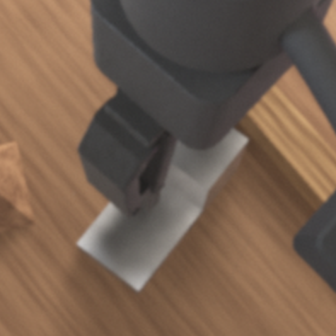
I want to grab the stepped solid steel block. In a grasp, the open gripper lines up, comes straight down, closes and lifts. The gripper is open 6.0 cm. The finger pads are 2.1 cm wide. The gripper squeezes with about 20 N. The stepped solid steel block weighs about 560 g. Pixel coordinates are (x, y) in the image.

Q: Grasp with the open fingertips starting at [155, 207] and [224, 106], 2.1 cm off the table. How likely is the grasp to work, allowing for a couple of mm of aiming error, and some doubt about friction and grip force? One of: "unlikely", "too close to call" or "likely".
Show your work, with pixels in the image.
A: Way in: clear.
The fingers overlap it by 2.4 cm from their tips.
Width at the pads: 3.0 cm
Once gripped, the pads press on it head-on.
Weight: about 560 g
Center of mass: [175, 178], 1.2 cm horizontally from the middle of where it's gripped
The pads can hold that.
Answer: likely
